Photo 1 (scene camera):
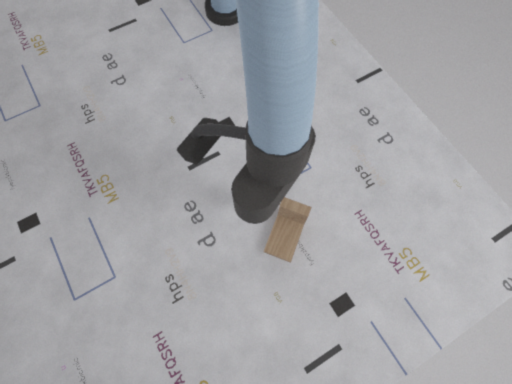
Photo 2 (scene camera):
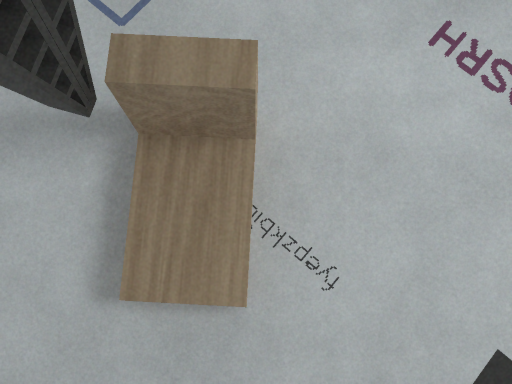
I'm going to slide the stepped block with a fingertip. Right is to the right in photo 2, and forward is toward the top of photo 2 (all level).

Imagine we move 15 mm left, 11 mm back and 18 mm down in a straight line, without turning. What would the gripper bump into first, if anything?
Nothing
